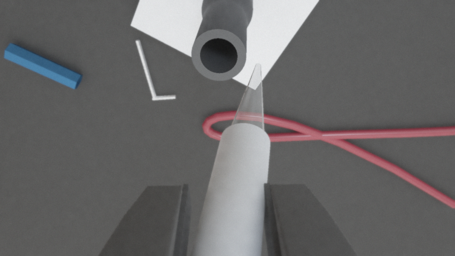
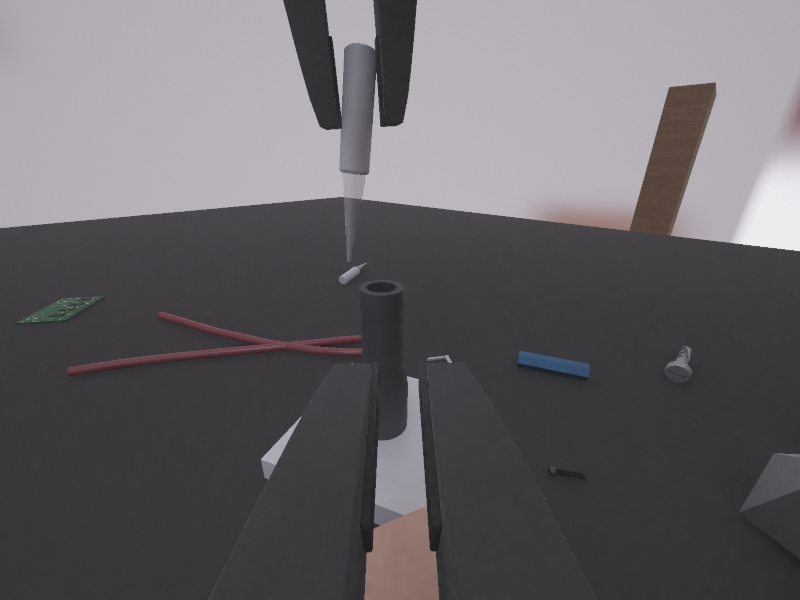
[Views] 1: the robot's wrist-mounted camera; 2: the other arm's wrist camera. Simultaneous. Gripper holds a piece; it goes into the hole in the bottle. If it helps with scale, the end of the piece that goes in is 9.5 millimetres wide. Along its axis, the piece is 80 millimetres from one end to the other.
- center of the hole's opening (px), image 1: [218, 56]
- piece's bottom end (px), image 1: [258, 65]
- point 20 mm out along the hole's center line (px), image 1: [214, 82]
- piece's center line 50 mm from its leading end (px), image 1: [238, 180]
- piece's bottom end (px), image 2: [349, 261]
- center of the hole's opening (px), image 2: [381, 287]
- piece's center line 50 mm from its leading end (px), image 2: [356, 138]
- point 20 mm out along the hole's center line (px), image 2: [381, 245]
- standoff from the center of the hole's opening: 14.1 mm
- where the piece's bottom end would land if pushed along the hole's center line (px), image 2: [350, 290]
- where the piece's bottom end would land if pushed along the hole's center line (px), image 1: [257, 48]
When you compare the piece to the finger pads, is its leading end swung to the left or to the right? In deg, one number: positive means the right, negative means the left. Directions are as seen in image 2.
-9.7
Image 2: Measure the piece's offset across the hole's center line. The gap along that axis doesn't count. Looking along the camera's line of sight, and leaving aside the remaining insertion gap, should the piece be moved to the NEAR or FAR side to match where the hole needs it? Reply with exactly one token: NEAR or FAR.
FAR
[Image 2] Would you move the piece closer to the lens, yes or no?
No
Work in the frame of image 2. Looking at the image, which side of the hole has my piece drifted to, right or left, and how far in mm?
Left, 14.5 mm
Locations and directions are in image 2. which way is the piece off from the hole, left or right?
left
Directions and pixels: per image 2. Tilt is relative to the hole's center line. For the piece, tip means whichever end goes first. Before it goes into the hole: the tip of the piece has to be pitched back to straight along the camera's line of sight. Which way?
Away from the lens
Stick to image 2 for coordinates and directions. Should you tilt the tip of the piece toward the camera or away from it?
away
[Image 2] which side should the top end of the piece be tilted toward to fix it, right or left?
left
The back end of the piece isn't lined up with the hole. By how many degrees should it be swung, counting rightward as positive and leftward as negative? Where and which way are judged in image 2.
-5.8°
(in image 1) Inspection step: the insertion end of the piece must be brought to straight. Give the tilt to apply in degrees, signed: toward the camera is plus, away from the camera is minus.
-4.1°
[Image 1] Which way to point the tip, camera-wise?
Away from the camera.
